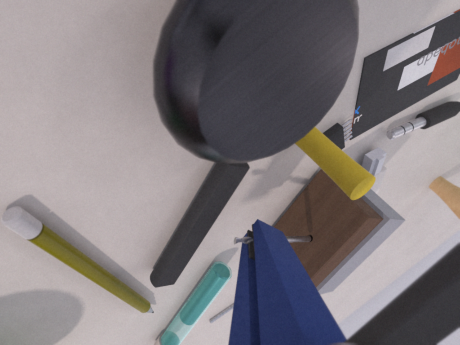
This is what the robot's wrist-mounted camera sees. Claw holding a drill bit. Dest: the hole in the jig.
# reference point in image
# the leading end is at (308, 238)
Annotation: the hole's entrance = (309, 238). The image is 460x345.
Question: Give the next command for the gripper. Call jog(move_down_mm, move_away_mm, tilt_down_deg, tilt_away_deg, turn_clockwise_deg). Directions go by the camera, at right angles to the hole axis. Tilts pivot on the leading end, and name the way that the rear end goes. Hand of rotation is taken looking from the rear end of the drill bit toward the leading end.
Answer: jog(-0.3, 1.1, 0, 0, 0)

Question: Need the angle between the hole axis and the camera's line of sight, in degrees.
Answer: 31

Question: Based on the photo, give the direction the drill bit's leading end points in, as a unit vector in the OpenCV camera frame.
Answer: [0.70, 0.12, 0.70]

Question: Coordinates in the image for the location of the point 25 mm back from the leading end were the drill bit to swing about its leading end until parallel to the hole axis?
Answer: (283, 239)

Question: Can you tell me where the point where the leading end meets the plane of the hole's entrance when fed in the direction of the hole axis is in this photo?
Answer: (311, 238)
